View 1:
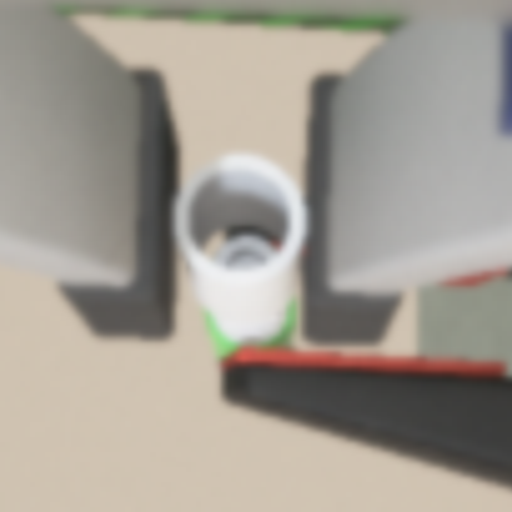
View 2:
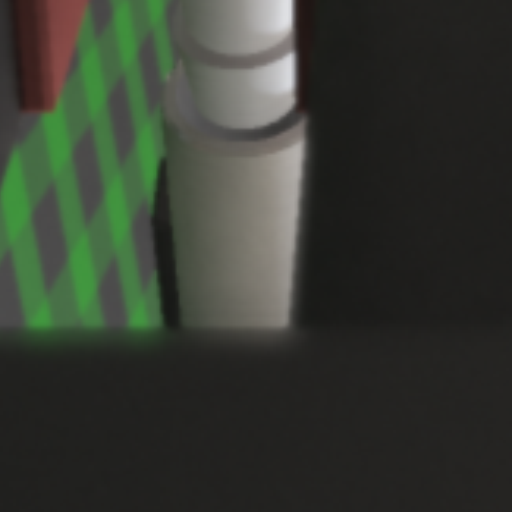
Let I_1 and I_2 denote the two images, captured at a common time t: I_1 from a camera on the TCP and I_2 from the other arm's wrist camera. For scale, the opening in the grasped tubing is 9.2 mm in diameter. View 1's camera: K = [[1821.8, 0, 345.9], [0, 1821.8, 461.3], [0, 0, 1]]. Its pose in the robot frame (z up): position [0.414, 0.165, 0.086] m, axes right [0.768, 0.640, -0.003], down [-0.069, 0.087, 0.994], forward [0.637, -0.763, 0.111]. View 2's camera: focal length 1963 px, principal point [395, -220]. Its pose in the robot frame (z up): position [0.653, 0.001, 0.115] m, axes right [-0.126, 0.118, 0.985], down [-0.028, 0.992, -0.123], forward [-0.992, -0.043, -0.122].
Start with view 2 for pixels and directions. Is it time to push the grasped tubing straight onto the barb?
Yes. It's lined up and straight, so push it straight on.
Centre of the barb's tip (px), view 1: [246, 269]
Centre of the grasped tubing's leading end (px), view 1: [244, 269]
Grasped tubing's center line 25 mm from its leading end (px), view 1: [239, 222]
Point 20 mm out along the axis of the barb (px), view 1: [242, 233]
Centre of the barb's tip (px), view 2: [245, 90]
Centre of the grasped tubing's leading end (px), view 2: [246, 90]
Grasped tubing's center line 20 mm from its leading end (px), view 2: [258, 291]
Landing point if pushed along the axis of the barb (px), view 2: [246, 88]
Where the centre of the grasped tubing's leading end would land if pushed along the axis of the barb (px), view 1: [244, 269]
